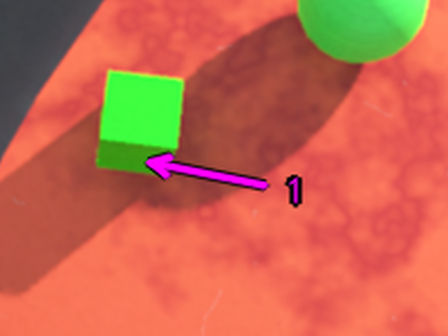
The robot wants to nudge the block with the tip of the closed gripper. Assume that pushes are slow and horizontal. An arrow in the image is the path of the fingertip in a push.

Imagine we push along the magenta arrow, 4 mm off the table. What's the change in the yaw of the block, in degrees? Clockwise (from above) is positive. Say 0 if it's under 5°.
36
